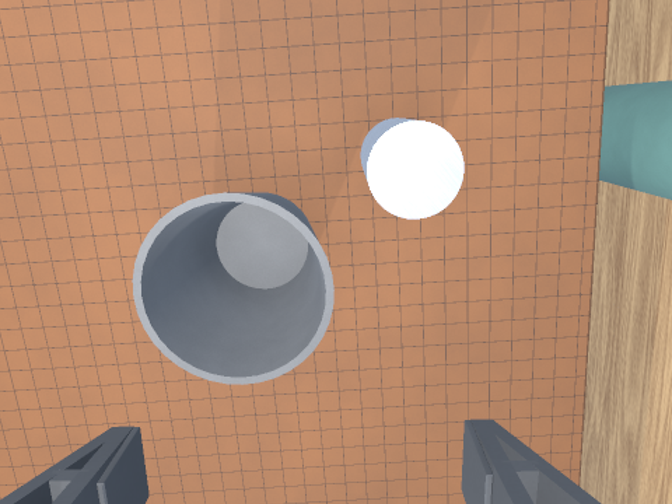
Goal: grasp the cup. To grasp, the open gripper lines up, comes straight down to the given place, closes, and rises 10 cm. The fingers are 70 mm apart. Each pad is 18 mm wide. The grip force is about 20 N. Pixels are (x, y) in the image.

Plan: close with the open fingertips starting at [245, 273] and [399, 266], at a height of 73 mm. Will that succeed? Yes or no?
Yes
